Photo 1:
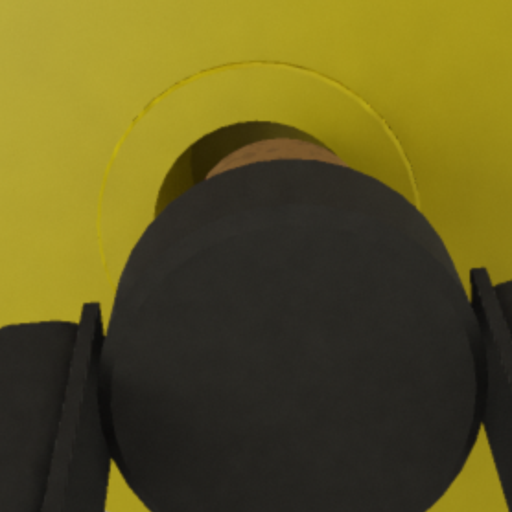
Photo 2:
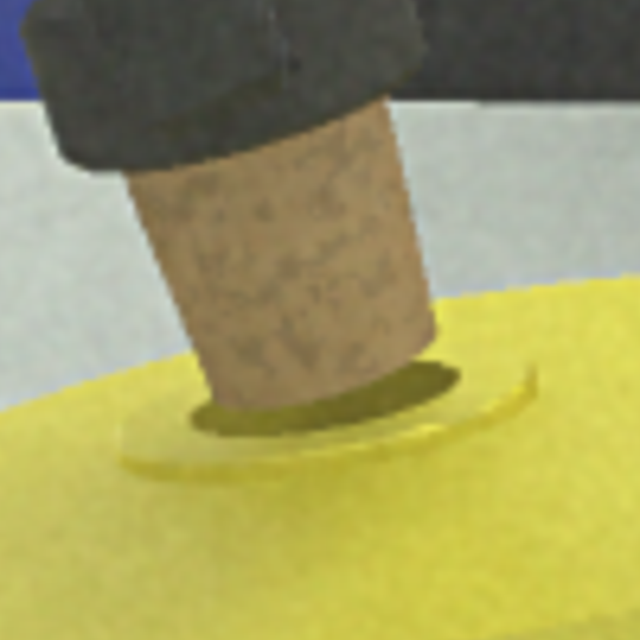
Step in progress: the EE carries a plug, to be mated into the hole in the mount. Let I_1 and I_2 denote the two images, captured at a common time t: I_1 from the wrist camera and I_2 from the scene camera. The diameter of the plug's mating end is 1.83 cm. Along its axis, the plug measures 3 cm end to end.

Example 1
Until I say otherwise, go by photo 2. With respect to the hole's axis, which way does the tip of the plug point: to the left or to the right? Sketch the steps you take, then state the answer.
Tip at [325, 362]
10 mm back along its center line: [284, 229]
If it were straight, that would be at [303, 223]
The difference has a component of 19.4 px to the left
At about 14.77 px/mm, that's 19.4 / 14.77 = 1.3 mm
Its rear end leans asin(1.3 / 10) = 7° that way, so its tip points to the right
Final answer: right
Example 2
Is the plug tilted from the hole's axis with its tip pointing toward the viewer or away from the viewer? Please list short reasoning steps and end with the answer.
If it were straight, the plug would be seen about 77° from end-on
It's seen about 74° from end-on
Its rear end leans 77 - 74 = 3° toward the viewer, so its tip points away from the viewer
Final answer: away
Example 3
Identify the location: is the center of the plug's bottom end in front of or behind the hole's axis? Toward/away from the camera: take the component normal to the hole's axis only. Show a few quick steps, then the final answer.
Photo 2: tip at [325, 362], hole at [324, 397]
Photo 1: tip at [281, 225], hole at [258, 224]
Let g be the gap along the axis, d the offset away from photo 2's camera, and s the offset to the right in photo 2
s ≈ 0.5 mm
In photo 2 it looks 2.3 mm out along the axis: 0.97 g + 0.23 d = 2.3
In photo 1 it looks 2.0 mm across the axis (right is positive): -0.94 d - 0.34 s = 2.0
Solving: g = 2.9 mm, d = -2.3 mm
Final answer: in front
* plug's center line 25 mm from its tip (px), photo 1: [292, 362]
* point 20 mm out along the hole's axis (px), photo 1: [241, 292]
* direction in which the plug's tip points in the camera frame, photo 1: [-0.06, -0.18, 0.98]
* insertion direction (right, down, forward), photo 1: [0.02, -0.06, 1.00]
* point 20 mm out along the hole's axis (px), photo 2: [279, 120]
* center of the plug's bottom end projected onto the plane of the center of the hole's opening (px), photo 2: [332, 403]
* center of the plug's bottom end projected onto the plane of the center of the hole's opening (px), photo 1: [282, 217]
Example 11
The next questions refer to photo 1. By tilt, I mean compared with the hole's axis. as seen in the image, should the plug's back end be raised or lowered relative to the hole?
it should be raised.
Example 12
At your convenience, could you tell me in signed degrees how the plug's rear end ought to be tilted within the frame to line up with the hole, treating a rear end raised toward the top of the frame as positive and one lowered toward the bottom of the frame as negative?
+7°
